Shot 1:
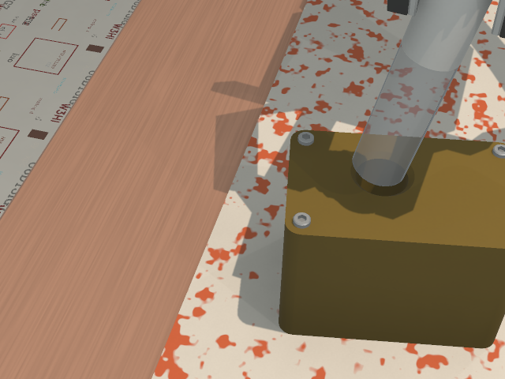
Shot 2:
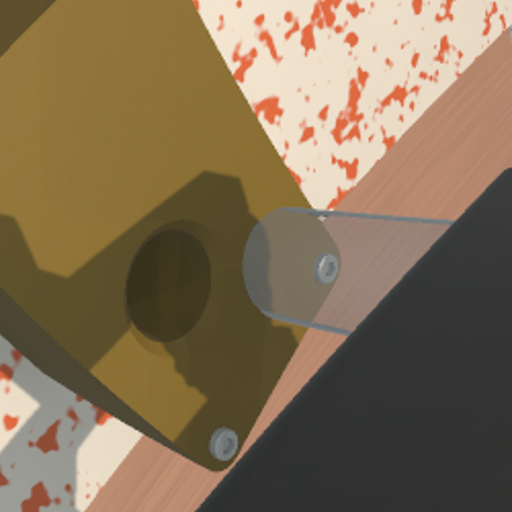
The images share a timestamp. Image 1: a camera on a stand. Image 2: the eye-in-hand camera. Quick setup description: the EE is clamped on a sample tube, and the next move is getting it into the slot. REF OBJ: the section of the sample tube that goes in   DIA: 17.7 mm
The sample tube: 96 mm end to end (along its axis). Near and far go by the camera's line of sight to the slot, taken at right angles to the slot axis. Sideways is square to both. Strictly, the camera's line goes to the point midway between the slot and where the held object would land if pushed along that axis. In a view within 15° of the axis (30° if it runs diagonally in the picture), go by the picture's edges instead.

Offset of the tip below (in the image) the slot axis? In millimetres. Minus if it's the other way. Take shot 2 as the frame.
-9

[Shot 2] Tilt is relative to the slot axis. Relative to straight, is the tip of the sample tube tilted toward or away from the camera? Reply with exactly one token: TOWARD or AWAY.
AWAY

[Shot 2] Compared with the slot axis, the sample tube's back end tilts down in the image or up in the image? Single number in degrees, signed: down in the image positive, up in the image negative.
-4

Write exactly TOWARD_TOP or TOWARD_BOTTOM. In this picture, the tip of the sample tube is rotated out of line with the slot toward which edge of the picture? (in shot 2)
TOWARD_BOTTOM

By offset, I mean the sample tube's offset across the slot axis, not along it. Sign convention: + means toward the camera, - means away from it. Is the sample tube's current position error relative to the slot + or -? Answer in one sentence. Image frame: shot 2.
The error is -.

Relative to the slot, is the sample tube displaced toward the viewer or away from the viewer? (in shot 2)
Away from the viewer
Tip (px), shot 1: (377, 168)
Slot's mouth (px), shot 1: (382, 173)
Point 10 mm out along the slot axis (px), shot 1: (386, 152)
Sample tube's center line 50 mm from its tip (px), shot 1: (434, 44)
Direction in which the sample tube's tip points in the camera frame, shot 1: [-0.22, 0.68, 0.70]
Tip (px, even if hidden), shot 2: (283, 263)
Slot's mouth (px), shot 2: (177, 289)
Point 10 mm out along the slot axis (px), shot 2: (217, 304)
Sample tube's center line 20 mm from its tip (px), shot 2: (369, 276)
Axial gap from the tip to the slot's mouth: 14 mm
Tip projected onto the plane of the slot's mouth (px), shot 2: (227, 246)
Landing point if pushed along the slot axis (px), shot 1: (372, 197)
